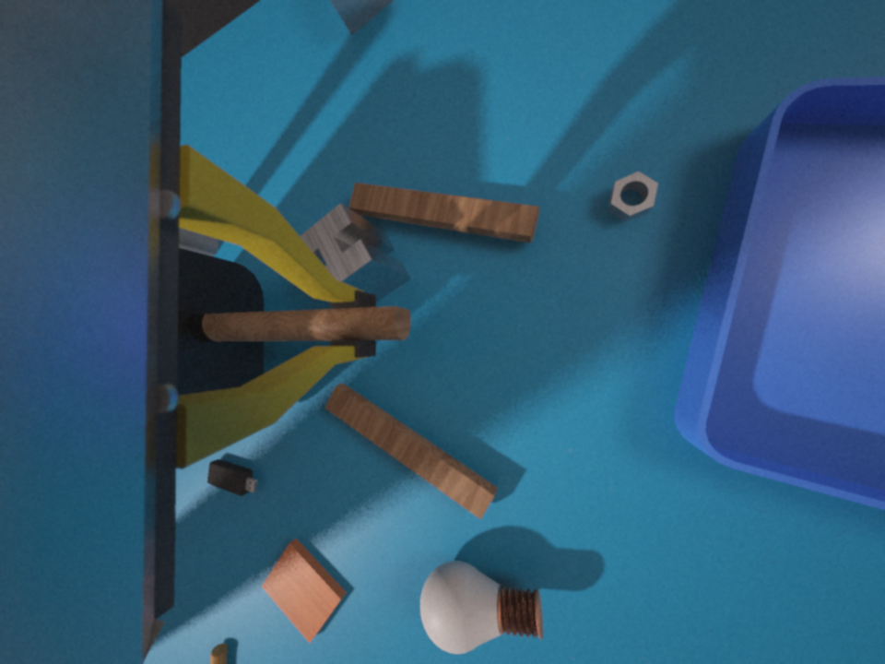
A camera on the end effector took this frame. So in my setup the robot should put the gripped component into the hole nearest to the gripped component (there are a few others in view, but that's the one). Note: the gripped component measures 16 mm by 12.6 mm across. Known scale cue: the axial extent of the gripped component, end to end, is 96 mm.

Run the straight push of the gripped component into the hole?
Yes. It's lined up and straight, so slide it straight in.
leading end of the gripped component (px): (218, 324)
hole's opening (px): (205, 325)
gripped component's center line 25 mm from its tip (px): (260, 323)
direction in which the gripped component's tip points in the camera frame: [-0.95, 0.01, 0.30]
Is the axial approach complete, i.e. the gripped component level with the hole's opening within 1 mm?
no
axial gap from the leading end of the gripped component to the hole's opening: 8.4 mm
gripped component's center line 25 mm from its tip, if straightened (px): (260, 323)
